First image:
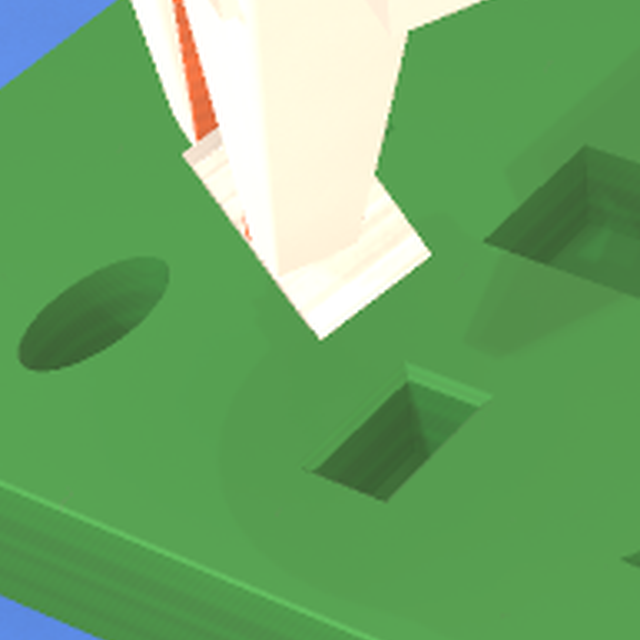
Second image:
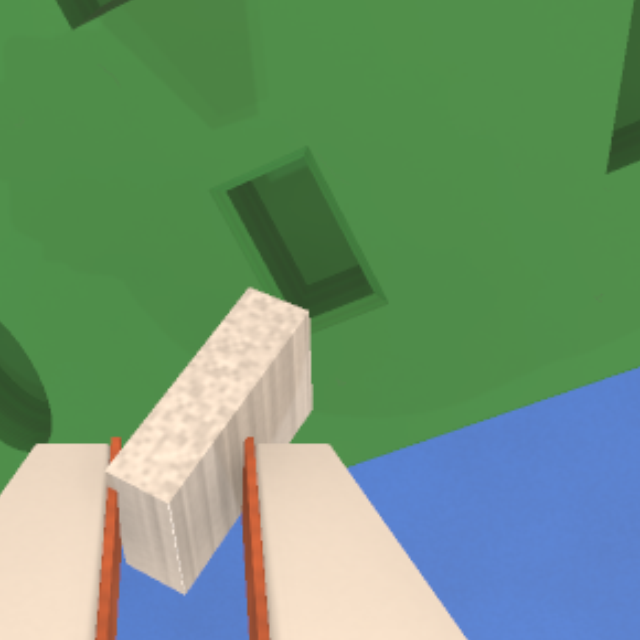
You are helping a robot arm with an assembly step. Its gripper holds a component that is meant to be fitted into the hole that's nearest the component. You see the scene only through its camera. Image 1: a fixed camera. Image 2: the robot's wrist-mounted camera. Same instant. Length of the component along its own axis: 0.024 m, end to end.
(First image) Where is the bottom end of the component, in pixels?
(369, 289)
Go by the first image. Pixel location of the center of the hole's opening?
(396, 430)
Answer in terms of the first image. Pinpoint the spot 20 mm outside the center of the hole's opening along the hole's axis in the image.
(382, 286)
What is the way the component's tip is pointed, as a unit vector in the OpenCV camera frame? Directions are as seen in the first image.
[0.50, 0.79, 0.34]
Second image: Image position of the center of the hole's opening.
(299, 246)
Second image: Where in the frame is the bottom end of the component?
(282, 349)
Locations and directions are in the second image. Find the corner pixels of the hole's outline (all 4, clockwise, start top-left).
(223, 195), (302, 160), (373, 298), (296, 328)
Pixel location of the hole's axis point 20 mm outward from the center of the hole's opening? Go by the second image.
(275, 327)
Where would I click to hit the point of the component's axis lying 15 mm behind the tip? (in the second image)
(199, 462)
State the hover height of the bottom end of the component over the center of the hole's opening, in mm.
20.9
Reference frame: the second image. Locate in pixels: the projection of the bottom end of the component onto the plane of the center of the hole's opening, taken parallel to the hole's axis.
(305, 263)
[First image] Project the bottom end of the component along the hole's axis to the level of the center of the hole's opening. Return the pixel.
(383, 440)
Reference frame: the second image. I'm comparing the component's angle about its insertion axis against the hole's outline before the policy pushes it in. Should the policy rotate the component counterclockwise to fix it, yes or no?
Yes.
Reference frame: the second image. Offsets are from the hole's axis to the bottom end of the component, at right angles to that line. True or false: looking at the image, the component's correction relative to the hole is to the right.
False
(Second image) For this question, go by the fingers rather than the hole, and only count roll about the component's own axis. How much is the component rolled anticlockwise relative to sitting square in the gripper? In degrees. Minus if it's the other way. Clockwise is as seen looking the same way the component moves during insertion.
6
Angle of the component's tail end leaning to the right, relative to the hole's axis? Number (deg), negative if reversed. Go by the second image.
-17
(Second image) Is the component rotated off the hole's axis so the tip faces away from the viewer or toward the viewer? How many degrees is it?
27° toward
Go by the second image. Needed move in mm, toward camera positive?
1.7 mm
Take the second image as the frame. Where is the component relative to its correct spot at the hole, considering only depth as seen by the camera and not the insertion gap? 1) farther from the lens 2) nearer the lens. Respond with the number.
1
